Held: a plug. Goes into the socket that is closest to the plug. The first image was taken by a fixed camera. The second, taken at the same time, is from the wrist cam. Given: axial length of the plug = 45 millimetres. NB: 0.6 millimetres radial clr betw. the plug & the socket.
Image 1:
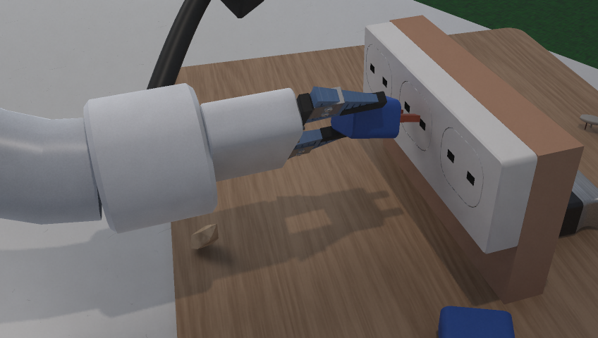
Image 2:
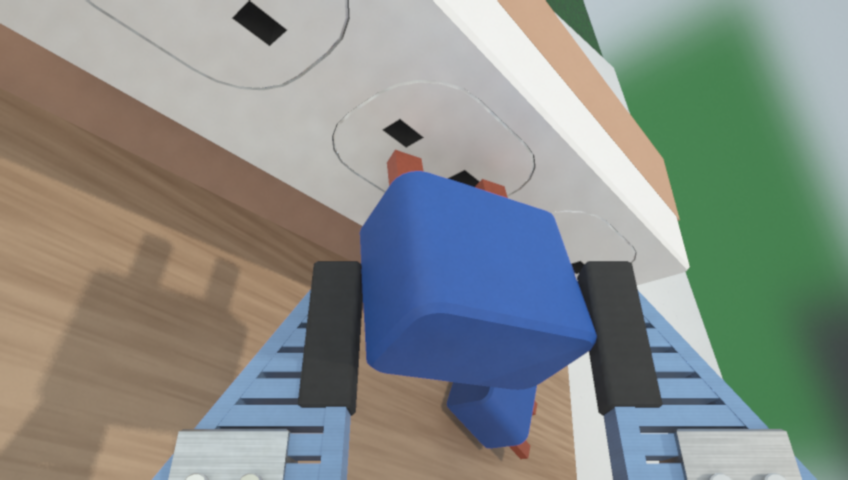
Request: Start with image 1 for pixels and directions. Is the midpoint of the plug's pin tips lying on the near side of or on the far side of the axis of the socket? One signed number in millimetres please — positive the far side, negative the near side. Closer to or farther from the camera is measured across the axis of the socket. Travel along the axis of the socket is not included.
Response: -2

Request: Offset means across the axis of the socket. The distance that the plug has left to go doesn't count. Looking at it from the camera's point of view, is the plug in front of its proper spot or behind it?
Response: front

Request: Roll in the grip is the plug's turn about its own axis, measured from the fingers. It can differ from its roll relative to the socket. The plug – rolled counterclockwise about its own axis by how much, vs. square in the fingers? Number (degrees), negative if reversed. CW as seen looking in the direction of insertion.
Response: -29

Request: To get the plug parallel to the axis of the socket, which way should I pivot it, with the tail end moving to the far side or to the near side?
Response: Far side

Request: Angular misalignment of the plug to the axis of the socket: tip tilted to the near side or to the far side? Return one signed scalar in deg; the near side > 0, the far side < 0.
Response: -5

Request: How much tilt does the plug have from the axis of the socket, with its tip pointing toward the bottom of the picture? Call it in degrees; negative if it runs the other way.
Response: 10

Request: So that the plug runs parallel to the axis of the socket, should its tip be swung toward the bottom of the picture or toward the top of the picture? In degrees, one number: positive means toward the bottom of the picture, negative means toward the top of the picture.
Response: -10

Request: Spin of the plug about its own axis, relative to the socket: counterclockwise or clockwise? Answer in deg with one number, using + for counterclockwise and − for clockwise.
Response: 20

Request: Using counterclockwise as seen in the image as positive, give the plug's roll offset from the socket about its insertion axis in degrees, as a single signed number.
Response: 20
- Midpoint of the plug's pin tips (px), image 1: (409, 114)
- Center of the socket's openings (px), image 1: (414, 115)
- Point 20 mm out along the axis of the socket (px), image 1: (384, 121)
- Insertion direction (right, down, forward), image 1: [0.96, -0.20, 0.21]
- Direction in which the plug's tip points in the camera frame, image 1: [0.95, -0.03, 0.31]
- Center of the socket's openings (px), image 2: (436, 159)
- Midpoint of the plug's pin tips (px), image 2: (447, 173)
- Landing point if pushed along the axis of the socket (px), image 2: (447, 158)
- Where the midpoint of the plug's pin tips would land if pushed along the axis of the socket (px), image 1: (415, 113)

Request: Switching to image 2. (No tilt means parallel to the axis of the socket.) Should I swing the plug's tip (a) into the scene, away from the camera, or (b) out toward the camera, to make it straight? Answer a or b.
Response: b

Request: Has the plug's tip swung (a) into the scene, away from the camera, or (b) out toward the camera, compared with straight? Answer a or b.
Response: a
